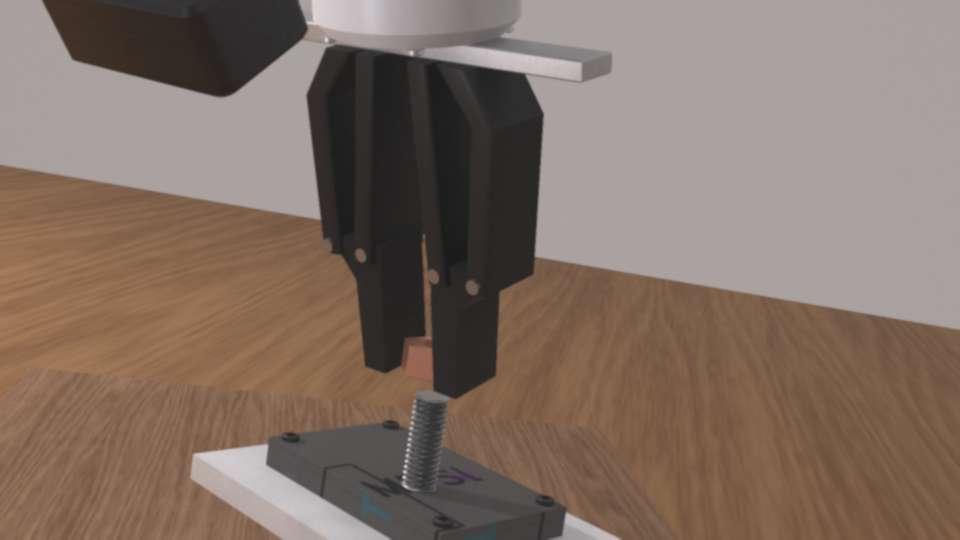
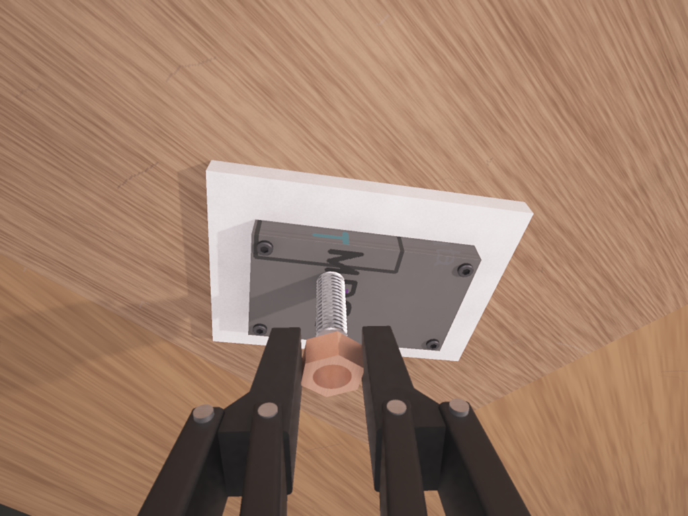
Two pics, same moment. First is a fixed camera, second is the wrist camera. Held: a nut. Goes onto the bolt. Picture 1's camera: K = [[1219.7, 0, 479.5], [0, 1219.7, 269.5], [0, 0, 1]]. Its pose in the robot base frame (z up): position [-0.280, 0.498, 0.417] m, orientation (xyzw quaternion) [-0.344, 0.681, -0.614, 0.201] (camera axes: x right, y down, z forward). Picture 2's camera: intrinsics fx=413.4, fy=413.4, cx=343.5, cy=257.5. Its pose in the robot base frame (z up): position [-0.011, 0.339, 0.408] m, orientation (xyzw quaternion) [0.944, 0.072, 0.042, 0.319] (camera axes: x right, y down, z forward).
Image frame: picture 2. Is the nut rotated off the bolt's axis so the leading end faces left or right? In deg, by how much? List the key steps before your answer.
Leading end at (331, 352)
10 mm back along its center line: (332, 376)
If it were straight, that would be at (331, 376)
The difference has a component of 0.5 px right
At about 3.06 px/mm, that's 0.5 / 3.06 = 0.2 mm
Its rear end leans asin(0.2 / 10) = 1° that way, so its leading end points left
Answer: Left, 1°

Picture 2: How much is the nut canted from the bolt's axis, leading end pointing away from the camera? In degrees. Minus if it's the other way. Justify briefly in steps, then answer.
If it were straight, the nut would be seen about 50° from end-on
It's seen about 50° from end-on
Its rear end leans 50 - 50 = 0°
Answer: 0

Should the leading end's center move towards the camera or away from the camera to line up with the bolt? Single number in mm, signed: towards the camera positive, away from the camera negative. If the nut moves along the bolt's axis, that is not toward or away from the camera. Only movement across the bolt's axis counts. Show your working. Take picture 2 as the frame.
Picture 2: leading end at (331, 352), bolt at (331, 339)
Picture 1: leading end at (431, 374), bolt at (432, 395)
Let g be the gap along the axis, d the offset away from picture 2's camera, and s the offset to the right in picture 2
s ≈ 0.0 mm
In picture 2 it looks 4.4 mm out along the axis: 0.75 g + 0.66 d = 4.4
In picture 1 it looks 7.0 mm out along the axis: 0.96 g + 0.21 d + 0.16 s = 7.0
Solving: g = 7.8 mm, d = -2.2 mm
Answer: -2.2
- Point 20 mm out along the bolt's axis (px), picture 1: (440, 337)
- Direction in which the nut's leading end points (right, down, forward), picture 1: [-0.13, 0.98, 0.16]
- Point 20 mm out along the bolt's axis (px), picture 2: (331, 386)
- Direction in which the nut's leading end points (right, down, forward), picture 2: [-0.05, -0.61, 0.79]
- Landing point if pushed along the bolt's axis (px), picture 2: (331, 335)
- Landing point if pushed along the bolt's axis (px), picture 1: (428, 396)

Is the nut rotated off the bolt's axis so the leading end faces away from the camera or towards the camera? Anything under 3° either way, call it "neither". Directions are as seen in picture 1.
neither
